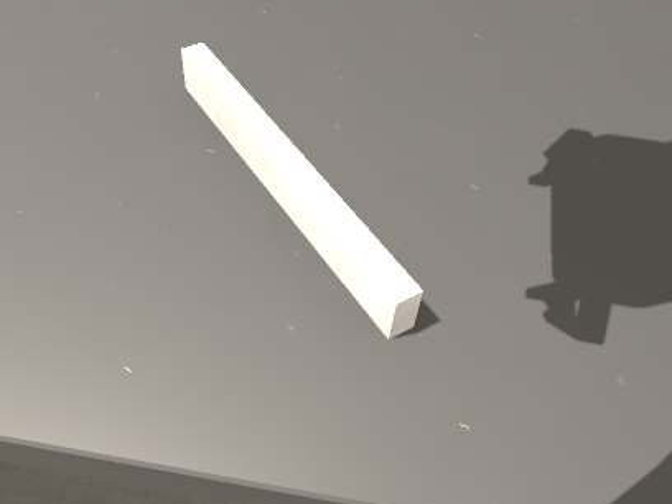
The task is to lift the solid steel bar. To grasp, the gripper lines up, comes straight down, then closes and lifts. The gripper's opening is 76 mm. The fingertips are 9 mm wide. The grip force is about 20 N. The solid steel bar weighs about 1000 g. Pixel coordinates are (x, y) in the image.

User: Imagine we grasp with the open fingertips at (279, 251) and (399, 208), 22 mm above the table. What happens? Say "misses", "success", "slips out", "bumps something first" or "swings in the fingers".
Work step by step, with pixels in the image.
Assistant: Way in: clear.
The fingers overlap it by 9 mm from their tips.
Width at the pads: 16 mm
Once gripped, the pads press on it head-on.
Weight: about 1000 g
Center of mass: (283, 171), 63 mm horizontally from the middle of where it's gripped
That's more twist than the pads can resist.
Answer: swings in the fingers
